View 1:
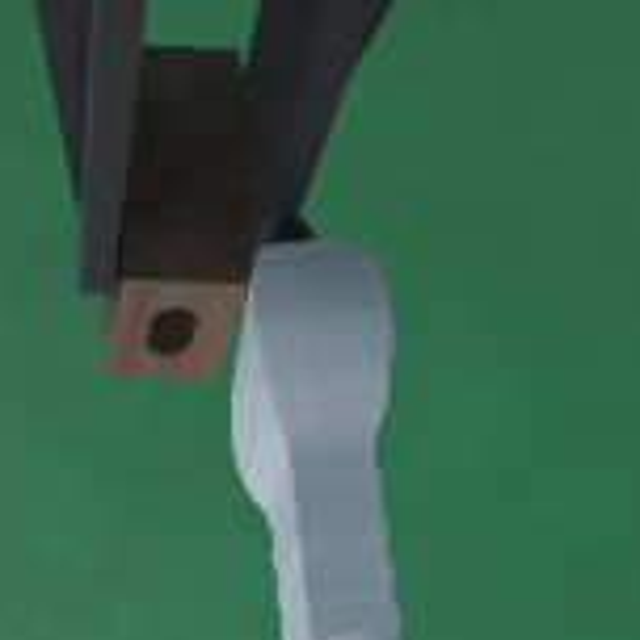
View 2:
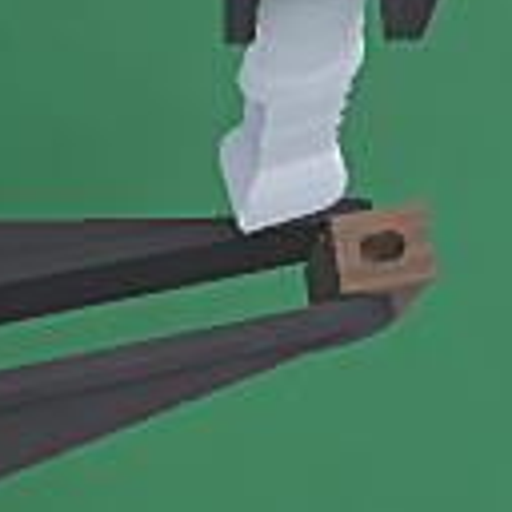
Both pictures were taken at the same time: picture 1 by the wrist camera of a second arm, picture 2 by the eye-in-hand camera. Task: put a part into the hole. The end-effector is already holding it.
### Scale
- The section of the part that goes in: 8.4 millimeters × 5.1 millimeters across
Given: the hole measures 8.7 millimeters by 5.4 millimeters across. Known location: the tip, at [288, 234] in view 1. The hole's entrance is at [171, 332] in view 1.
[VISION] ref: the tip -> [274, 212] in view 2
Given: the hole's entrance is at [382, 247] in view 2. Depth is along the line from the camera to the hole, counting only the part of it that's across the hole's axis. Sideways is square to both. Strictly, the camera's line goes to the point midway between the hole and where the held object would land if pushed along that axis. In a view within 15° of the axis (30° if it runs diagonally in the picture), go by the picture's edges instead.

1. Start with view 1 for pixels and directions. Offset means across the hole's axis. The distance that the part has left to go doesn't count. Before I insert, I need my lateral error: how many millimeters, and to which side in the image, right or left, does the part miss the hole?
13 mm, right

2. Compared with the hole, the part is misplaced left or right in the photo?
Right

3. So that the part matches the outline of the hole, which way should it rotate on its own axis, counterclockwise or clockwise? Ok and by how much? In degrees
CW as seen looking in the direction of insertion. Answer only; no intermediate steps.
6° clockwise

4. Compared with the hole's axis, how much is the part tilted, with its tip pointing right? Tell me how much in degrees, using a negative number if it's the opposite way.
-4

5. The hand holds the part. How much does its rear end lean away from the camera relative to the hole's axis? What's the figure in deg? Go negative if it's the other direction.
-2

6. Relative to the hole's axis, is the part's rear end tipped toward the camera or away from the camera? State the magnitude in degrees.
2° toward

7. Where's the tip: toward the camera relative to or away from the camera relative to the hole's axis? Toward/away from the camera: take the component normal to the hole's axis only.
Toward

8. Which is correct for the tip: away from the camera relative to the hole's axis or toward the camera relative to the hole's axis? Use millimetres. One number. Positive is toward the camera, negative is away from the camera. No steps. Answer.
16
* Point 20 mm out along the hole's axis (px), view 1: [174, 493]
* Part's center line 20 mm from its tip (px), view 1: [310, 410]
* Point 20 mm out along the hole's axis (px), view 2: [410, 205]
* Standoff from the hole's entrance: 2 mm
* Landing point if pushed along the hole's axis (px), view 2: [272, 216]
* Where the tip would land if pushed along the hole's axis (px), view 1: [287, 216]
